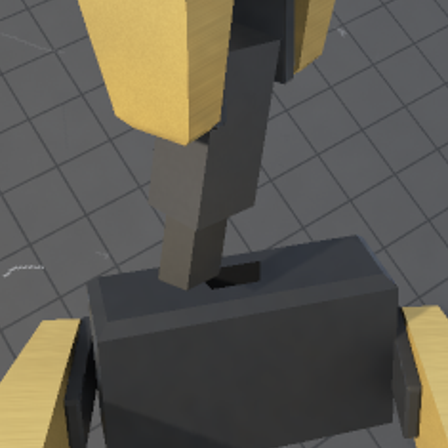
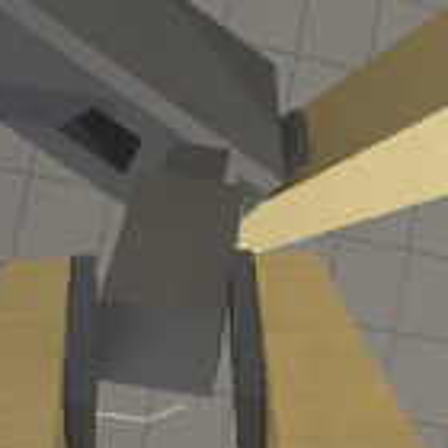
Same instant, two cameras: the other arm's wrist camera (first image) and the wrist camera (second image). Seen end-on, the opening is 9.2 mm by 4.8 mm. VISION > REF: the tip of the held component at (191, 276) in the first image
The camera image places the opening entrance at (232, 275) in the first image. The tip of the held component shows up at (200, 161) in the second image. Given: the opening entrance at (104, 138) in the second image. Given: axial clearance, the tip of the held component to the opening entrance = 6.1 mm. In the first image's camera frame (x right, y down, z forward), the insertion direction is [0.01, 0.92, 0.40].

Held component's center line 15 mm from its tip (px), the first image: (206, 167)
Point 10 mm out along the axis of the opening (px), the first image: (229, 210)
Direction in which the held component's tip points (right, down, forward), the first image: [-0.15, 0.92, 0.37]
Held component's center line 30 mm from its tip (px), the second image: (158, 338)
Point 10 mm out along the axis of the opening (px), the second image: (98, 197)
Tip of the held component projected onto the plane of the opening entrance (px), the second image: (201, 126)
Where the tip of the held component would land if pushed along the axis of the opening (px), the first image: (194, 317)
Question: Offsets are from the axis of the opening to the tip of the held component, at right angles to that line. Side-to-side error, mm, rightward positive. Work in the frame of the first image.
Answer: -5.1 mm
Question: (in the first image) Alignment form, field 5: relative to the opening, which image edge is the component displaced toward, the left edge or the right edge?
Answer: Left edge
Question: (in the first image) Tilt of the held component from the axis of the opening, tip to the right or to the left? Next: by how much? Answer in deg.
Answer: Left, 9.4°
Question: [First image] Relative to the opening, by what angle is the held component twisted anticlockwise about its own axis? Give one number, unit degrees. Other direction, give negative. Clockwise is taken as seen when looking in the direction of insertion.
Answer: 35.1
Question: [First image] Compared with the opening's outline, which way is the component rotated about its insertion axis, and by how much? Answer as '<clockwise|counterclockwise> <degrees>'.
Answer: counterclockwise 35.1
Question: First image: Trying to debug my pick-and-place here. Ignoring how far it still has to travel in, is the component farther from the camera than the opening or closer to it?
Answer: Closer
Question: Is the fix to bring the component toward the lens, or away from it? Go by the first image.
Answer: Away from the lens, 8.9 mm.
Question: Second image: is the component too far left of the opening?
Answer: no
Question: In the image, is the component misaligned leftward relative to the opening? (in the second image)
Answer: No
